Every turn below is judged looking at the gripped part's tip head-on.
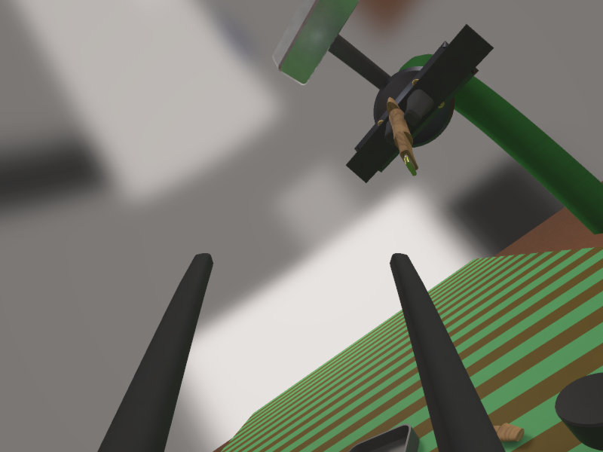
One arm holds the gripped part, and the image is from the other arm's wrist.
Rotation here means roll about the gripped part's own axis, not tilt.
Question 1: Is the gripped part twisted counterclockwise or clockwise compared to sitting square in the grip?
clockwise
